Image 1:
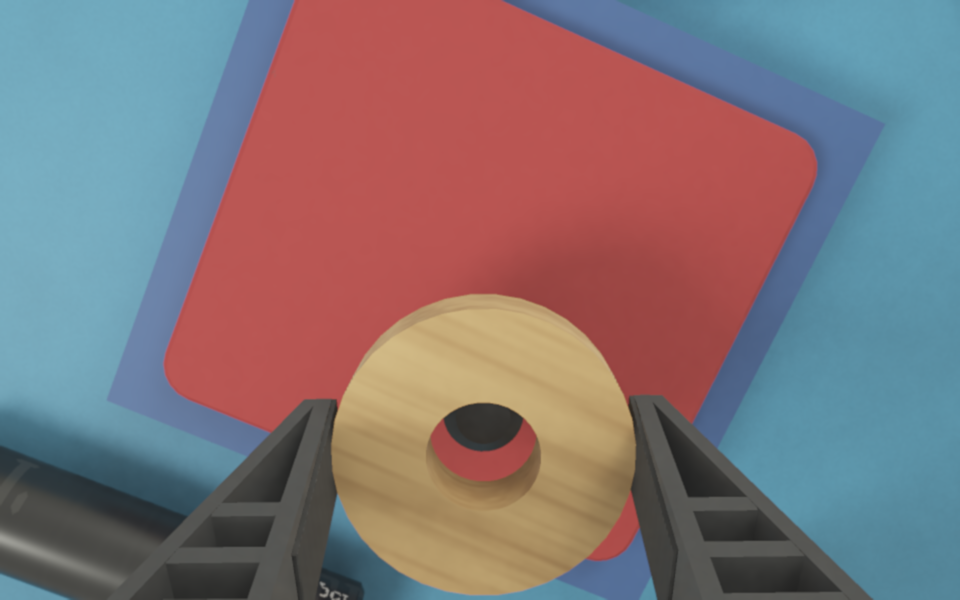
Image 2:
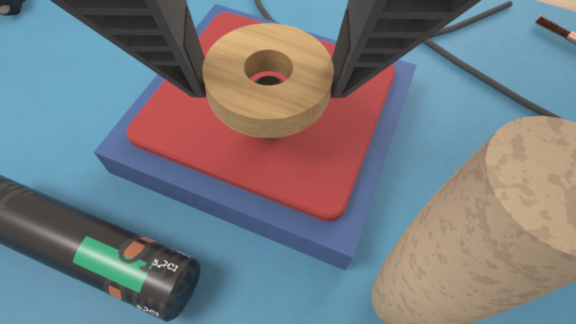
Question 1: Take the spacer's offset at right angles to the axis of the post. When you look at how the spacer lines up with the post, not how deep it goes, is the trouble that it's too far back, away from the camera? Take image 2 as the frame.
No
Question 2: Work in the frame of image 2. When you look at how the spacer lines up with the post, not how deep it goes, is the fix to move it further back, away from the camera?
Yes
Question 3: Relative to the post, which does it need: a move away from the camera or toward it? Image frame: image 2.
away
